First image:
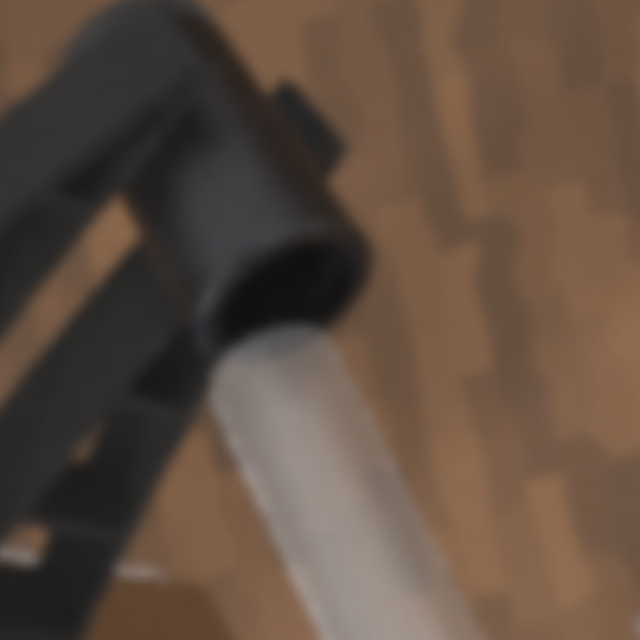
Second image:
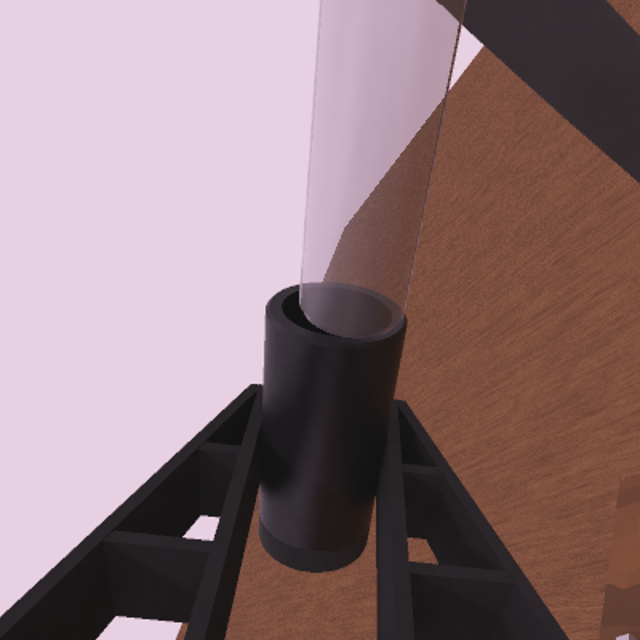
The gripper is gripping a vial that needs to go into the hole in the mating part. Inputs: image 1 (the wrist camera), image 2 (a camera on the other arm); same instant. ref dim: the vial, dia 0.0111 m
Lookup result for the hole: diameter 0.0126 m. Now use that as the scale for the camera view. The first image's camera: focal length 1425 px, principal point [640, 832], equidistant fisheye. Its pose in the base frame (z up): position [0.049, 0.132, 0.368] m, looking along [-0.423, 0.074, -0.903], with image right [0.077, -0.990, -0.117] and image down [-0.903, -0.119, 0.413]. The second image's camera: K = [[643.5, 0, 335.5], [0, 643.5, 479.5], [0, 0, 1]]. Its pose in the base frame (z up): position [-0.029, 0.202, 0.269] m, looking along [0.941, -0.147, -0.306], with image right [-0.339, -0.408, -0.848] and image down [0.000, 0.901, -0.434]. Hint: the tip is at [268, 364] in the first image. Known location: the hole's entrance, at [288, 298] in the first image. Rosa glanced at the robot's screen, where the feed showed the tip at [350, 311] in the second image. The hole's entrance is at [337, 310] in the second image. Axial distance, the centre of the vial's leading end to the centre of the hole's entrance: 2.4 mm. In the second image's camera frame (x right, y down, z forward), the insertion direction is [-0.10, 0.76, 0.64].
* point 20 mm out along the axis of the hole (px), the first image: [400, 475]
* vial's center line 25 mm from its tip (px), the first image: [389, 611]
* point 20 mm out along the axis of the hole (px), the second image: [358, 111]
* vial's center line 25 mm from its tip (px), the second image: [389, 26]
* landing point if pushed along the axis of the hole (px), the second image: [348, 333]
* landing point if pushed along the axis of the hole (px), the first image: [256, 344]
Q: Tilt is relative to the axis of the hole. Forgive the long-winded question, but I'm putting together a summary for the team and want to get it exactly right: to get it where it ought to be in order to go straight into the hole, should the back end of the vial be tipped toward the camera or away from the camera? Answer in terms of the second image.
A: Away
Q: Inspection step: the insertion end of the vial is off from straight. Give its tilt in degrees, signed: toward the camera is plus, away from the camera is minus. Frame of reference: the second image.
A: -5°
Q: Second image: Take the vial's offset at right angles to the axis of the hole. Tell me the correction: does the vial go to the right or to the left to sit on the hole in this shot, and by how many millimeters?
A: To the left, 1.5 millimeters
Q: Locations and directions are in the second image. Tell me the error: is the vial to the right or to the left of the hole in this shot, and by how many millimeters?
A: To the right, 1.5 millimeters
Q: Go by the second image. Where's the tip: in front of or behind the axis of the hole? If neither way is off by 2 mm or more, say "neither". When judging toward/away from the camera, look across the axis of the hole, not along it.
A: in front
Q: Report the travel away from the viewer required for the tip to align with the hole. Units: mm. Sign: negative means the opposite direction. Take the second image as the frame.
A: 5.2
